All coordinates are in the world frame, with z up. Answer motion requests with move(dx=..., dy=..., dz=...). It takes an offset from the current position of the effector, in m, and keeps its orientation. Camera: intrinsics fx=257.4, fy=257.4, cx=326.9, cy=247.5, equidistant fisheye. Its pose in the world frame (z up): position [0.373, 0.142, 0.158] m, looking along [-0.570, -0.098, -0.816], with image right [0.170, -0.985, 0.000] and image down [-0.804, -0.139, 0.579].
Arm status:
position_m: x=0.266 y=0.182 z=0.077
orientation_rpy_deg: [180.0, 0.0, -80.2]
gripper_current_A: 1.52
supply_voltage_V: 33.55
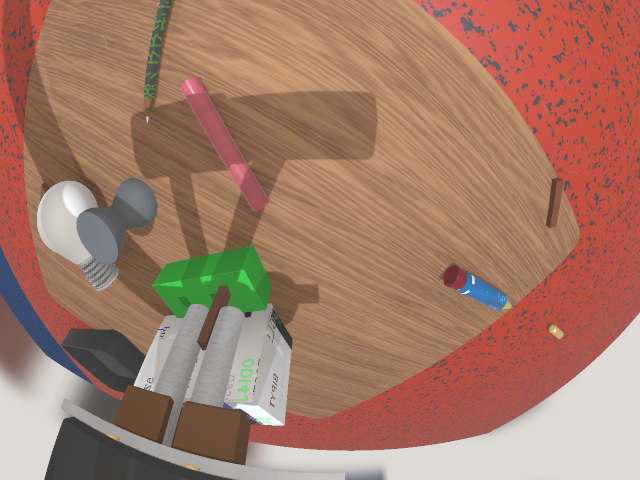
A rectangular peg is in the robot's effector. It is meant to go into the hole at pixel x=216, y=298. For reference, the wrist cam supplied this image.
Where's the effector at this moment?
x=0.266 y=0.182 z=0.077

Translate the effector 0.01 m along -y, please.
move(dx=0.000, dy=-0.010, dz=0.000)
